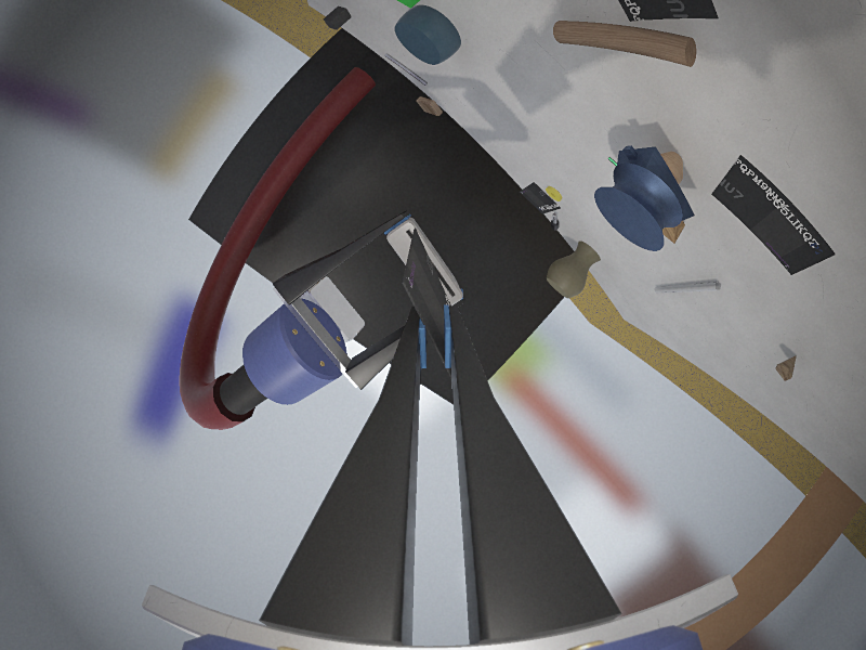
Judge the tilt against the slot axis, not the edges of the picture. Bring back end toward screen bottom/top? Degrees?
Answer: Toward screen top, 8°
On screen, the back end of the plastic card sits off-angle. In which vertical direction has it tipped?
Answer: Down
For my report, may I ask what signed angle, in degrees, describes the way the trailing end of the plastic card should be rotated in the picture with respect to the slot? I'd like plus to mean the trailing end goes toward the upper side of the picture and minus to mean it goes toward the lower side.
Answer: +8°
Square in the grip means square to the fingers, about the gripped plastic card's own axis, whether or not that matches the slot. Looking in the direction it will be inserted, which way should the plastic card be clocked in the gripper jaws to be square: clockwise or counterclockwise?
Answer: Clockwise
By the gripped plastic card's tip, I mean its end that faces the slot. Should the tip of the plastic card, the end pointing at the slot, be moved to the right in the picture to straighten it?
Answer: No
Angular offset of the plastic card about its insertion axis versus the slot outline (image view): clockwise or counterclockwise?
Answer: clockwise
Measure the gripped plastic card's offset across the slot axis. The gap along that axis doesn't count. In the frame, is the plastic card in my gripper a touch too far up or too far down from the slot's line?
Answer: up
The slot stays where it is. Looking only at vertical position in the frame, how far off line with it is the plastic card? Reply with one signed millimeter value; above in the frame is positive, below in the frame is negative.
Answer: +2.7 mm
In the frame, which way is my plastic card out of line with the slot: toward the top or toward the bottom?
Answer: top
